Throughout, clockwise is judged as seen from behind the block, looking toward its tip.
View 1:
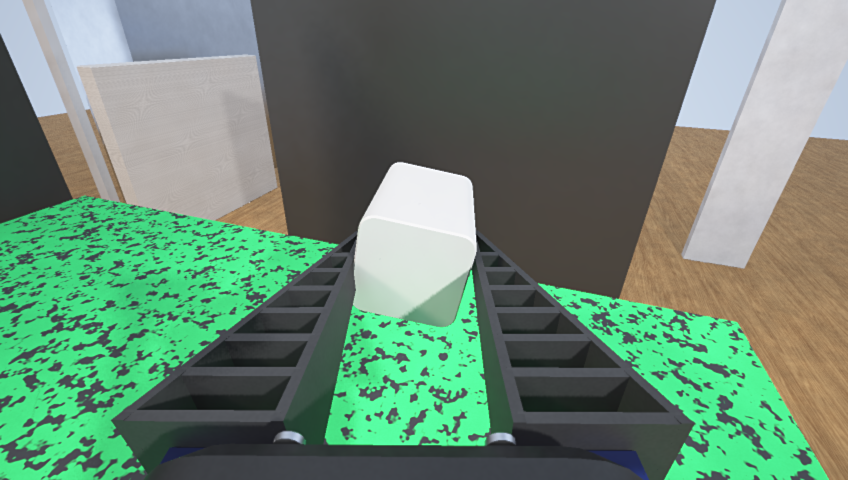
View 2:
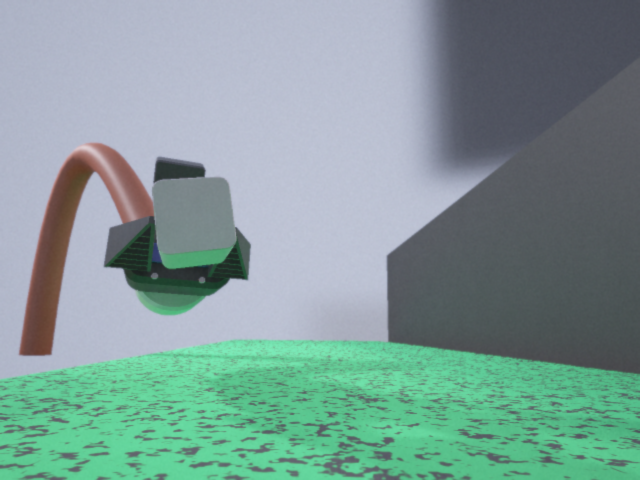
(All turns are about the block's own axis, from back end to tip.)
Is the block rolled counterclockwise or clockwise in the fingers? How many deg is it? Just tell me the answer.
12 degrees clockwise

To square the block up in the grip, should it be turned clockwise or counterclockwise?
Counterclockwise
